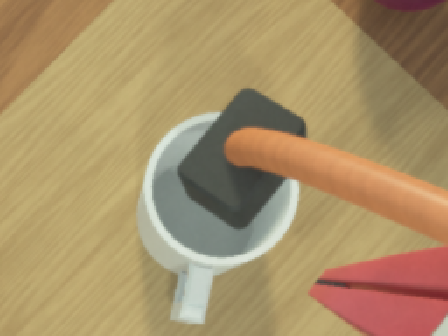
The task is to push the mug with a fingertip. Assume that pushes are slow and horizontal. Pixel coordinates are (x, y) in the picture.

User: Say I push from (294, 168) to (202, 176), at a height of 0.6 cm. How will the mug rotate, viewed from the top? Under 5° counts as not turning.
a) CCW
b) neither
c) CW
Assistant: a

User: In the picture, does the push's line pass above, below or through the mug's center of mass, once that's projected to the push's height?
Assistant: Above it

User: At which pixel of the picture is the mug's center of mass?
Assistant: (204, 217)

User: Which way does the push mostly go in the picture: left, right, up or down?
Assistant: left
